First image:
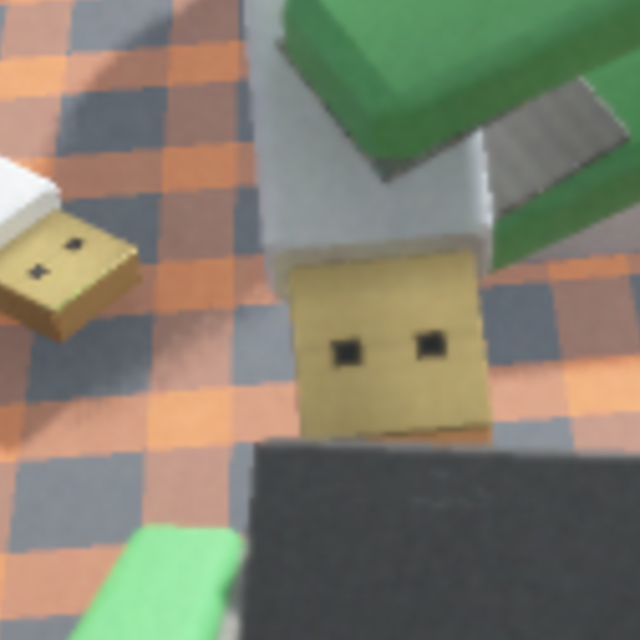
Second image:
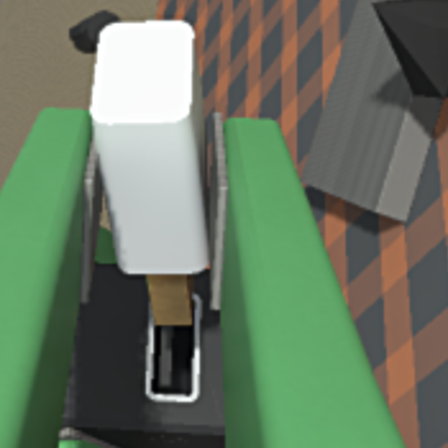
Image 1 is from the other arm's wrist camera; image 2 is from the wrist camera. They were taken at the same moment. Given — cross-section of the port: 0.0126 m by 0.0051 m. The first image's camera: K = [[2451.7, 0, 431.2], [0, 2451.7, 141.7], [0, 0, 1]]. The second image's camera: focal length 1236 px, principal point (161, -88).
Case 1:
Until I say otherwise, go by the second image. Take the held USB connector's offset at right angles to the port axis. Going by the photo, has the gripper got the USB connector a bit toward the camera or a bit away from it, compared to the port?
A bit away from the camera, 4 mm.

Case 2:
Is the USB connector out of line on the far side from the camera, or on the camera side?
On the far side from the camera, 4 mm.

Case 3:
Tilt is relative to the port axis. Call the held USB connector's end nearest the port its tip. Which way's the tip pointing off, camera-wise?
Toward the camera.

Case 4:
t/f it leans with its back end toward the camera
false

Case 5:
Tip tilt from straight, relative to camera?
8° toward the camera.

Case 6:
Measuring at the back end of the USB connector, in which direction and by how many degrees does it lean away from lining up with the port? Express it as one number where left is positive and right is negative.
+8°

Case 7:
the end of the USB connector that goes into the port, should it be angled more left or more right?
left

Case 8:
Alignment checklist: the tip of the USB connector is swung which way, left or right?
right
